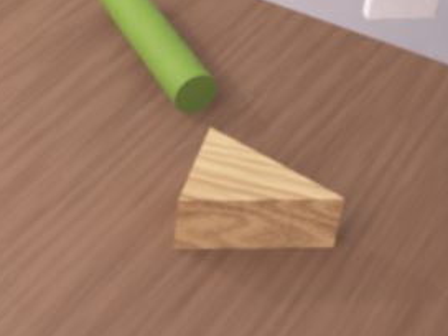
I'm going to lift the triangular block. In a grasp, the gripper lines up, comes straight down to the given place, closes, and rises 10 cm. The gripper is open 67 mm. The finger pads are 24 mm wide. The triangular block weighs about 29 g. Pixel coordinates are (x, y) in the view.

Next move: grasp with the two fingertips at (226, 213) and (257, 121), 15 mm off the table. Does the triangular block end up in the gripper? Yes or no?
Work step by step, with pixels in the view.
Way in: a finger hits the triangular block at (256, 200).
Answer: No
